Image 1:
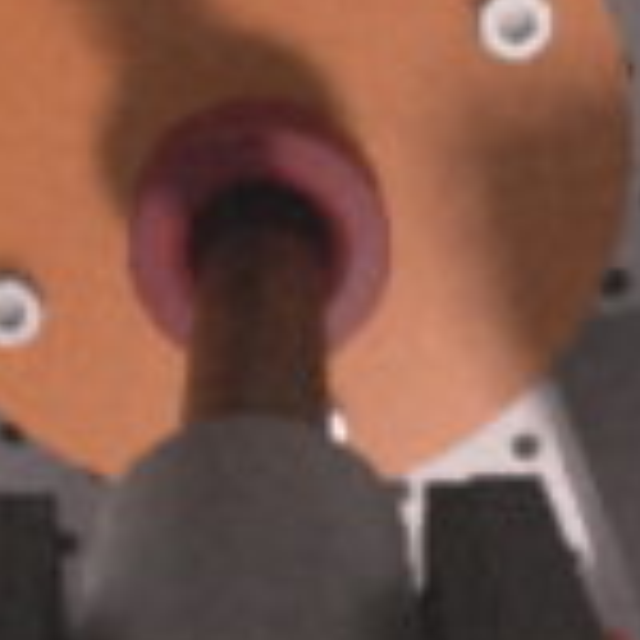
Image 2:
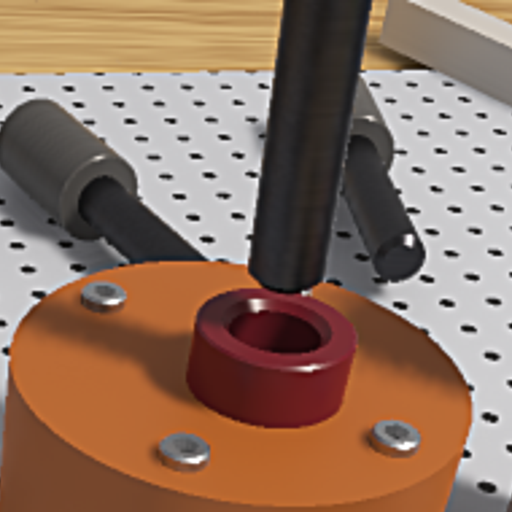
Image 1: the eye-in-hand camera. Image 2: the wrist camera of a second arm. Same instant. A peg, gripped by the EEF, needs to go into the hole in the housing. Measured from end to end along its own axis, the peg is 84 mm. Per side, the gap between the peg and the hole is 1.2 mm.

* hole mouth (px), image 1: (260, 254)
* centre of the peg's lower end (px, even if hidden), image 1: (260, 280)
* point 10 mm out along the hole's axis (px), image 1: (263, 296)
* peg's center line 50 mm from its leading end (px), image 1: (252, 547)
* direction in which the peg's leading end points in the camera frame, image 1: [0.04, -0.33, 0.94]
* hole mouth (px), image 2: (276, 325)
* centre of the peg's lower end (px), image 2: (284, 281)
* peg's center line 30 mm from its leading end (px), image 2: (318, 60)
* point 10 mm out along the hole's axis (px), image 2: (290, 260)
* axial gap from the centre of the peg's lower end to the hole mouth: 0.0068 m
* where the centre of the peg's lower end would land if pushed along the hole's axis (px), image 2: (275, 325)
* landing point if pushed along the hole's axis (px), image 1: (258, 253)
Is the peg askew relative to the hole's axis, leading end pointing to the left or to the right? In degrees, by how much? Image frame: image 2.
right, 3 degrees
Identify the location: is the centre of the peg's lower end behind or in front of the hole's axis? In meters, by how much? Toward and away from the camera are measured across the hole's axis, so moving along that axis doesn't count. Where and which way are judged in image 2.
0.0000 m
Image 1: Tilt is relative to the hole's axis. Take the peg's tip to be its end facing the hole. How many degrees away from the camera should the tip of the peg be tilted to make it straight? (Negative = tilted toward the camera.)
-2°
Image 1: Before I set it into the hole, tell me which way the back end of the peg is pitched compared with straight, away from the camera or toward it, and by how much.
Toward the camera by 2°
